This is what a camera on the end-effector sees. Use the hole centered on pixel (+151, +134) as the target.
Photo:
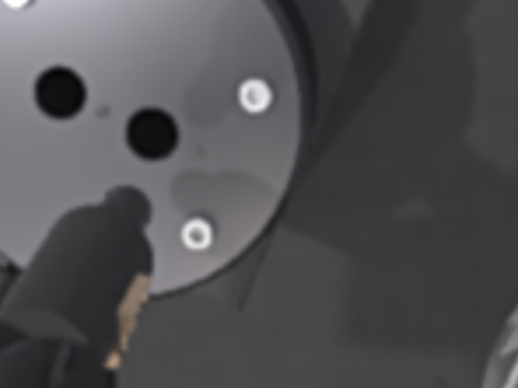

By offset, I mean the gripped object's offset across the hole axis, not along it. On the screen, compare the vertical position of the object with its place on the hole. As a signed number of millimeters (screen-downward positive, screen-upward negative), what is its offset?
+6.6 mm
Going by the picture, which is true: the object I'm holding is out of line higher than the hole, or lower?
lower
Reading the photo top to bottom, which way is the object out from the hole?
Toward the bottom
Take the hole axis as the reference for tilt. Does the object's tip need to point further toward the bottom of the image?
Yes
